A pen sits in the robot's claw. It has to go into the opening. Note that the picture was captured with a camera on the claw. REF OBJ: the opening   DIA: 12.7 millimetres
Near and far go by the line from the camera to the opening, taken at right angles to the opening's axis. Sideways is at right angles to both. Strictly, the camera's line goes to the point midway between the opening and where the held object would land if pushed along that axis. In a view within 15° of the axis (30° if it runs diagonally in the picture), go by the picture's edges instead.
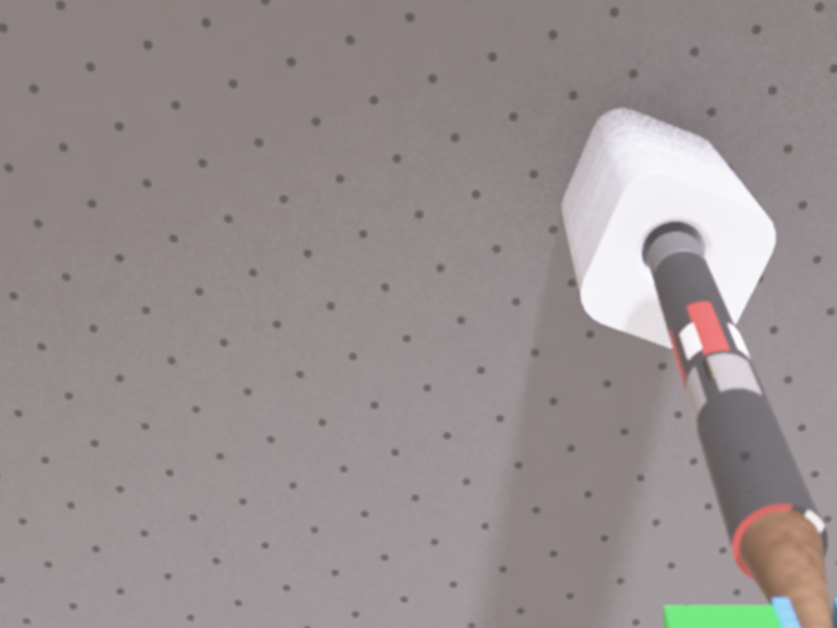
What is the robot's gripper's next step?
Shift the pen 2.0 mm further from the camera. Then push it straight in.
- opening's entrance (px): (674, 254)
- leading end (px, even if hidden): (674, 256)
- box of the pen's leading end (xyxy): [651, 235, 696, 277]
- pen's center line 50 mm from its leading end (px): (712, 362)
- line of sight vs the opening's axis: 21 deg
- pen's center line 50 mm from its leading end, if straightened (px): (724, 362)
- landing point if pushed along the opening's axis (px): (669, 245)
